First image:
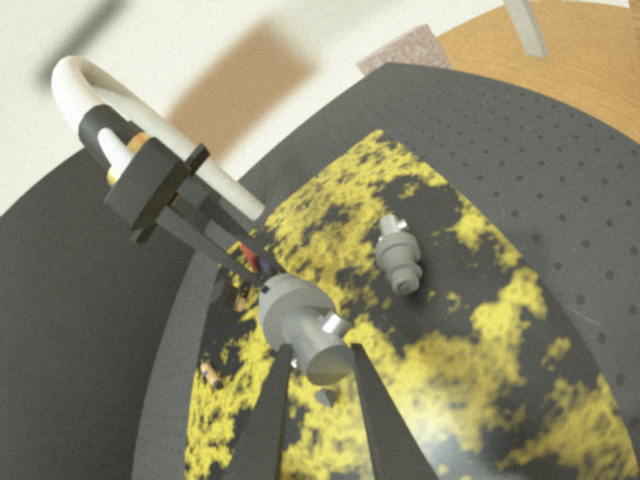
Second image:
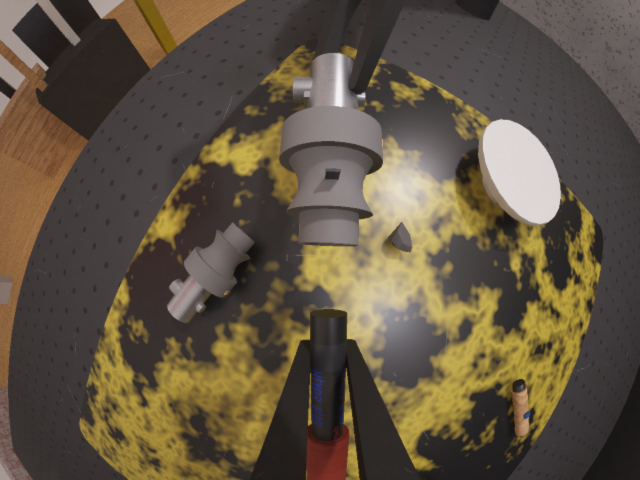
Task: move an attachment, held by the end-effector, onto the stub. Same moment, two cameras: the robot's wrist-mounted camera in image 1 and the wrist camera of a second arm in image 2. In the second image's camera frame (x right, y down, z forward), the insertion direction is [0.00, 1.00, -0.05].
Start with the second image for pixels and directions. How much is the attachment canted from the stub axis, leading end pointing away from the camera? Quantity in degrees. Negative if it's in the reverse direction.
-1
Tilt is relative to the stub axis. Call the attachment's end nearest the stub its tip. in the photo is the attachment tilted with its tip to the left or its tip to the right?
left
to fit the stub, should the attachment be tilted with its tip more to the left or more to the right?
right
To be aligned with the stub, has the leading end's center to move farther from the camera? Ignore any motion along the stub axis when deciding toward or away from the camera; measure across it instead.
yes
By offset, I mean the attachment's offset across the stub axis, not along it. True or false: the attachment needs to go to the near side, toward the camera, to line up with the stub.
False
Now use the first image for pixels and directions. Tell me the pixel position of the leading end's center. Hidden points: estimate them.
x=280, y=291
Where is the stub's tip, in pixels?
x=275, y=282
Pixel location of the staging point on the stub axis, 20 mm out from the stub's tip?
x=282, y=292
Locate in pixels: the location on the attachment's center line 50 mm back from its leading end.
x=307, y=333
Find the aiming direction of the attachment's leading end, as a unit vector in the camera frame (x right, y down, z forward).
[-0.38, -0.19, 0.91]
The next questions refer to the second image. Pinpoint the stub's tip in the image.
x=328, y=313
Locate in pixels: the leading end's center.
x=328, y=244
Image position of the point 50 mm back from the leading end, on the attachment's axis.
x=332, y=113
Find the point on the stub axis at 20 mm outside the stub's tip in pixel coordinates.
x=328, y=257
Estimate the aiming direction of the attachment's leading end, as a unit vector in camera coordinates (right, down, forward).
[-0.04, 1.00, -0.07]
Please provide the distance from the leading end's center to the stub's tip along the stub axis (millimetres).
24.4 mm
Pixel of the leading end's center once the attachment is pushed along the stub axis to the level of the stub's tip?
x=328, y=316
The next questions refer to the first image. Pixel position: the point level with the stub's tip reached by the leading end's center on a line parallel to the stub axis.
x=271, y=279
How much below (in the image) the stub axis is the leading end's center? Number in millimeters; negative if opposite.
-2.9
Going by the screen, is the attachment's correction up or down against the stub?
The correction is down on the screen.
